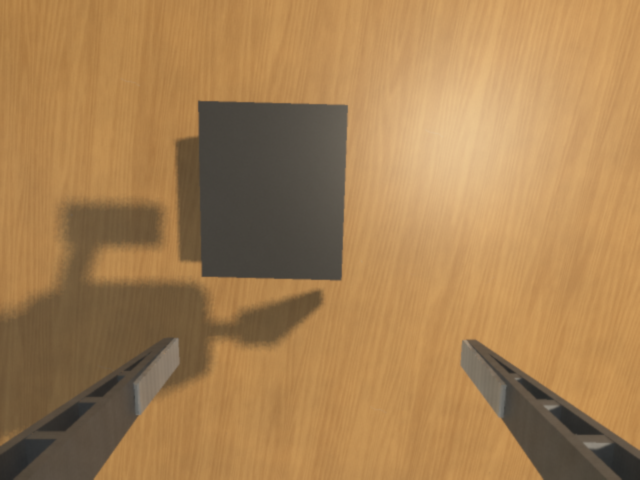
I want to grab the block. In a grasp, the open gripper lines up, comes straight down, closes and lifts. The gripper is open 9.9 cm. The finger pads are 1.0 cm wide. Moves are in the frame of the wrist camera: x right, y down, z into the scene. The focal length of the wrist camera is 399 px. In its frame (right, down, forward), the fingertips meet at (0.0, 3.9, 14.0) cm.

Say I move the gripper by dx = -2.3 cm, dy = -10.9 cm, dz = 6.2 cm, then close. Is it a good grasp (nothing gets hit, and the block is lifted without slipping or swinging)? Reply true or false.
false

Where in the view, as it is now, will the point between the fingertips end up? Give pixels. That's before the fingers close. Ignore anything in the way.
(273, 101)

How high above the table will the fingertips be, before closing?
5.8 cm

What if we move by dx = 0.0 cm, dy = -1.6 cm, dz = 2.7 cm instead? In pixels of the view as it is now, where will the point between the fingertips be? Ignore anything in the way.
(319, 295)

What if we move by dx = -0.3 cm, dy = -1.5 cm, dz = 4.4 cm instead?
(312, 292)

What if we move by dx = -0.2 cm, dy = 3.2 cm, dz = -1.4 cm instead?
(314, 466)

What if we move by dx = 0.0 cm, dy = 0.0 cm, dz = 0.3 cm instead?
(319, 349)
